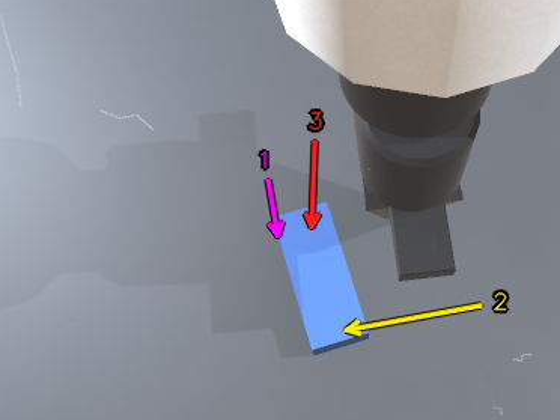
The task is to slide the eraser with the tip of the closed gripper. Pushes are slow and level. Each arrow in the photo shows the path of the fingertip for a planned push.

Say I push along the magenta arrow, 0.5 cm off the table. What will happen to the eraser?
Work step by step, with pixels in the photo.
The push goes from (268, 180) to (277, 235).
In the photo, it goes mostly down.
The center of mass is at (320, 278).
The push's line passes left of the center of mass.
Pushing down, left of the center of mass, turns it counterclockwise.
Answer: It slides, and turns counterclockwise by about 5° (seen from above).
